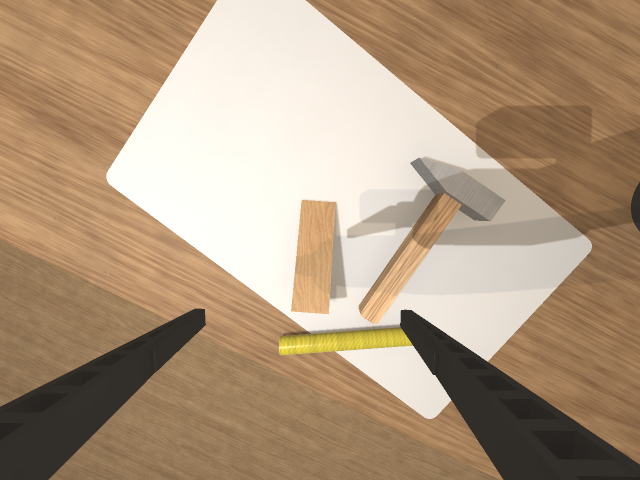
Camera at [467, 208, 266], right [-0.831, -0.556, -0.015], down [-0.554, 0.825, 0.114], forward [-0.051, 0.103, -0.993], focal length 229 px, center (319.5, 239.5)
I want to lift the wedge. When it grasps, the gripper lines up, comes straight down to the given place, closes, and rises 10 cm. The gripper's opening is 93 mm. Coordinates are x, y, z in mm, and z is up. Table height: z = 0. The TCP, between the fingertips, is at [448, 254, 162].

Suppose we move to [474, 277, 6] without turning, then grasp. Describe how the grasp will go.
A finger hits the wedge on the way in.
